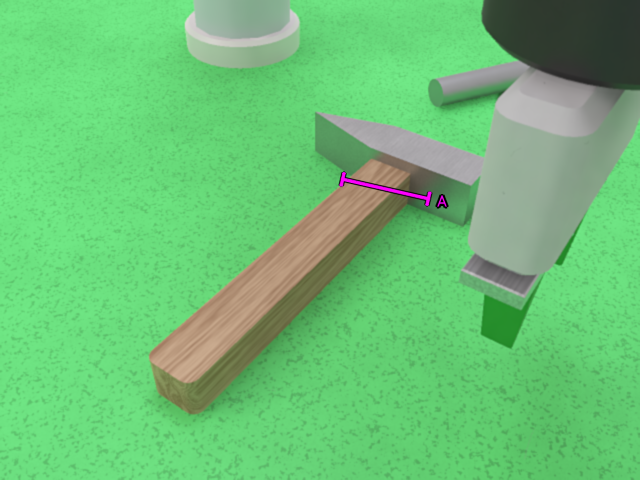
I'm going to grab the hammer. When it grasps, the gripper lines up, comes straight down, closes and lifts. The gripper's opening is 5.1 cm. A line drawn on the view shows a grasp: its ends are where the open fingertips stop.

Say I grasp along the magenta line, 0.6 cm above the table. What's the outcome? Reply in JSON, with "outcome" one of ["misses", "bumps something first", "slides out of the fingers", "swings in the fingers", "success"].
{"outcome": "bumps something first"}

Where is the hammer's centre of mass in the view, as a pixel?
(398, 175)
